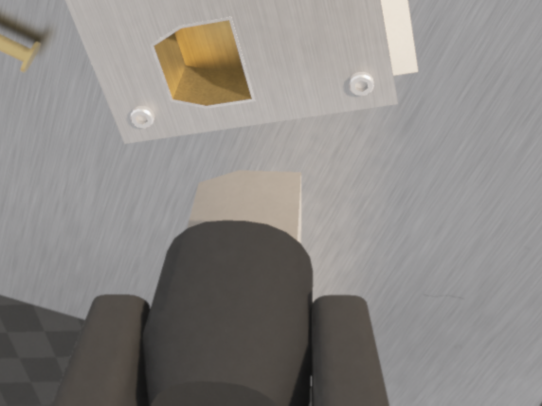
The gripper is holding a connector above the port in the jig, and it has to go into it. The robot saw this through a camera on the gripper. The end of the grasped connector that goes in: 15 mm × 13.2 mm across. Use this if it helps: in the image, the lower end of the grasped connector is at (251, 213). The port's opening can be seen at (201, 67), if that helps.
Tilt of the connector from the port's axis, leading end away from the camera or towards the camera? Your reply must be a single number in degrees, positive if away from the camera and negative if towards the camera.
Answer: 0

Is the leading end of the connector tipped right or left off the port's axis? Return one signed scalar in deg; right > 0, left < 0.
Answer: 0

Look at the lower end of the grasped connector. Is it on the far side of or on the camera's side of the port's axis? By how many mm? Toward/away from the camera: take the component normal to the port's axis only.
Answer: 1.2 mm to the far side

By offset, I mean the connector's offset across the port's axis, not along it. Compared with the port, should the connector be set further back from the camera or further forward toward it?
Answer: Further forward

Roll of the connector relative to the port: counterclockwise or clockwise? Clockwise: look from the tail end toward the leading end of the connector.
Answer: clockwise

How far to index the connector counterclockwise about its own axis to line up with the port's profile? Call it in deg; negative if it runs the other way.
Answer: 12

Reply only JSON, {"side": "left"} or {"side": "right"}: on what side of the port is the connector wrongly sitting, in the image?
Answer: {"side": "right"}
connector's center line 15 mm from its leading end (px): (237, 308)
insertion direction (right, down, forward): [0.07, -0.48, 0.88]
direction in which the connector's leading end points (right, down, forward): [0.07, -0.48, 0.88]
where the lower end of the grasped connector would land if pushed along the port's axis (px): (269, 88)
